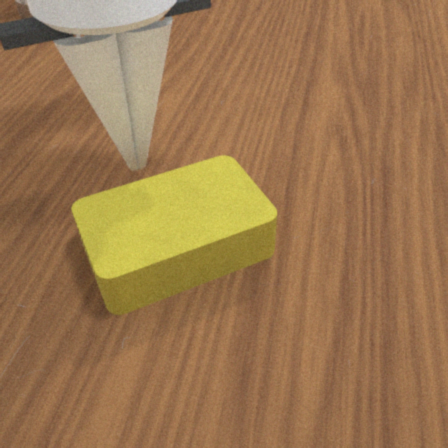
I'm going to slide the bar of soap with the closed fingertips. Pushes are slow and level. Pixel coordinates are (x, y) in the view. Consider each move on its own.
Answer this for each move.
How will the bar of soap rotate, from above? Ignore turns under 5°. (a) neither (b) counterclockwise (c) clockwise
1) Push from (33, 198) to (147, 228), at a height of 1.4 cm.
b
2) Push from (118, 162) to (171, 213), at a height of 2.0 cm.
a
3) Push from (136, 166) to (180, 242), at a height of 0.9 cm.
a
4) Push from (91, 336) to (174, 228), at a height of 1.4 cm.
c
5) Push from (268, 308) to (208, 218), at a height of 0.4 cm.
b
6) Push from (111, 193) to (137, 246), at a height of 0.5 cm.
b
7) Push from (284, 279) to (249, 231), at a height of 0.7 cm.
b
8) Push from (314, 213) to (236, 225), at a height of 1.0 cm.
a
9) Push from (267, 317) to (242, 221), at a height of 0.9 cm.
b
